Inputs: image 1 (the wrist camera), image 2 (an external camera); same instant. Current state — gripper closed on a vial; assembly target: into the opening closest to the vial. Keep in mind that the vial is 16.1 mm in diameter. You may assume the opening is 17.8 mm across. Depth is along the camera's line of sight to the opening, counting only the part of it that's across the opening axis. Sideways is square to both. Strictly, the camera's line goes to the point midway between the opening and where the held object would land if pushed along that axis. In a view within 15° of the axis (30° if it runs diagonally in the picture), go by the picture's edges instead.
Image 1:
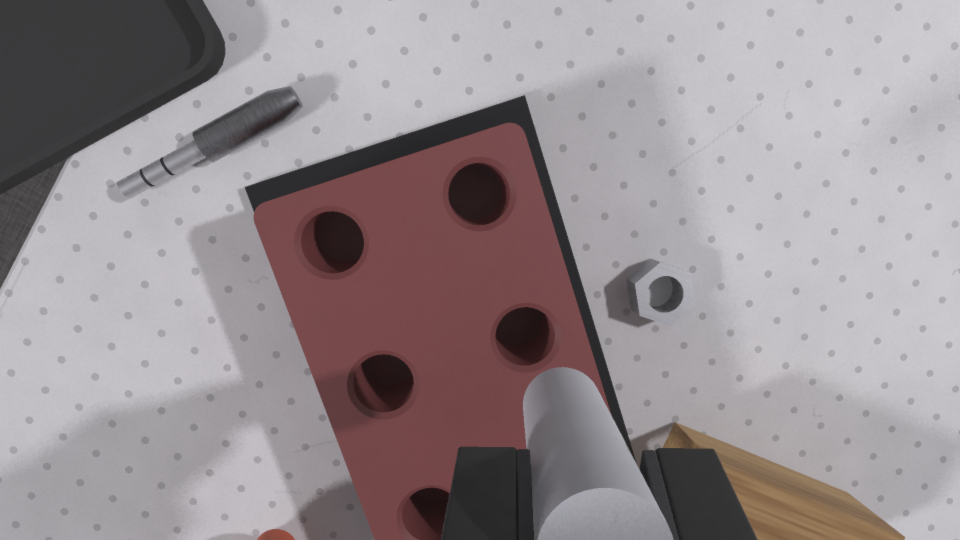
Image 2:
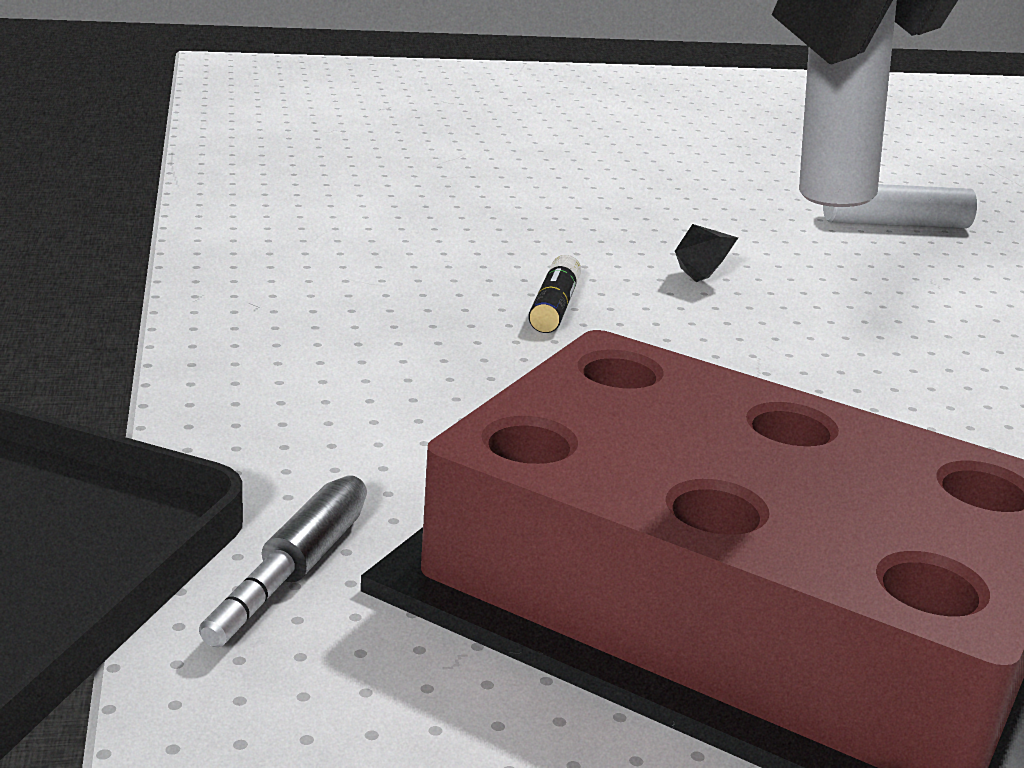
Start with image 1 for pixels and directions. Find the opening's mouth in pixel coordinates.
(525, 337)
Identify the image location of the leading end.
(561, 404)
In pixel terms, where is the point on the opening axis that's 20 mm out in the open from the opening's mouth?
(535, 356)
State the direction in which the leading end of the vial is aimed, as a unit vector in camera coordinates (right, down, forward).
[0.05, -0.08, 1.00]
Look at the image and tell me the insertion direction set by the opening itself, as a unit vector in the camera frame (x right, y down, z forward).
[-0.06, -0.14, 0.99]
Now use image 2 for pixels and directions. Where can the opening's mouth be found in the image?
(792, 423)
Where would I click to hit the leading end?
(837, 194)
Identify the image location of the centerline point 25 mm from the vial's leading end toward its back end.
(847, 76)
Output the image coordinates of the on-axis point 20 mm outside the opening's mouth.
(807, 344)
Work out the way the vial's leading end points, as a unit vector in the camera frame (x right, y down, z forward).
[0.04, 0.88, 0.48]
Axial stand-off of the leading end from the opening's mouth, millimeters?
54.9 mm
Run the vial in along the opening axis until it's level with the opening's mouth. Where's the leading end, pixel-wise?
(793, 423)
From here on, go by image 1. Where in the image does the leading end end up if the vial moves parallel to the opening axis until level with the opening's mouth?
(526, 338)
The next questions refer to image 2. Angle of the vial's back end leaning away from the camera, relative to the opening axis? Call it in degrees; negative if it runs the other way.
-3.2
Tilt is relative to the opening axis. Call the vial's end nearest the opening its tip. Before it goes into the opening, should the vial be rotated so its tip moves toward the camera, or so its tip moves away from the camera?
It should be rotated so its tip moves toward the camera.
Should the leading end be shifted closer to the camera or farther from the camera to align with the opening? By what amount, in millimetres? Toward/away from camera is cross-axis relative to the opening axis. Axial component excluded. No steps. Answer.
Closer, 0.1 mm
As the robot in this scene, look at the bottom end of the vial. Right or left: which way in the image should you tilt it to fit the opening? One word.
left
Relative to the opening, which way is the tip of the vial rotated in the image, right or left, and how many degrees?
Right, 5.8 degrees
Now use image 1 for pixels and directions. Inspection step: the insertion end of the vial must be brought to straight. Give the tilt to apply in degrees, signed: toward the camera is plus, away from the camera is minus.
5.5°
